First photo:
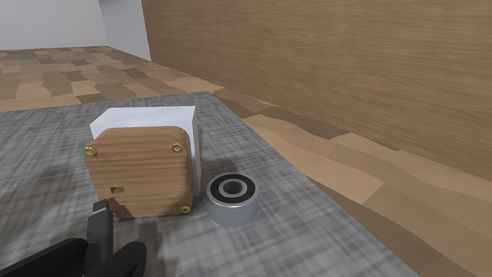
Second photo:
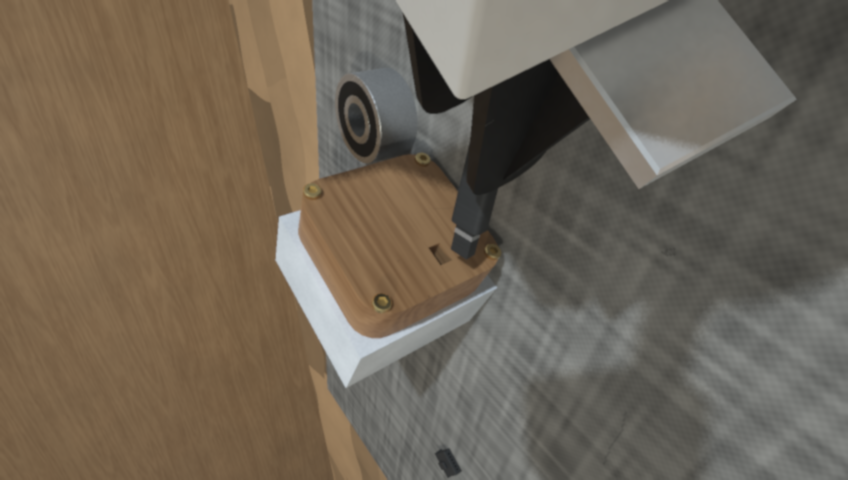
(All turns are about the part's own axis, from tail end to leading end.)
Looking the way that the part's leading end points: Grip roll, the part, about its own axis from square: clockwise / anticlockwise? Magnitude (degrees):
Anticlockwise, 6 degrees

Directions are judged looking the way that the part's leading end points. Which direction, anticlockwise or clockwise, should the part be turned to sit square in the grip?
Clockwise
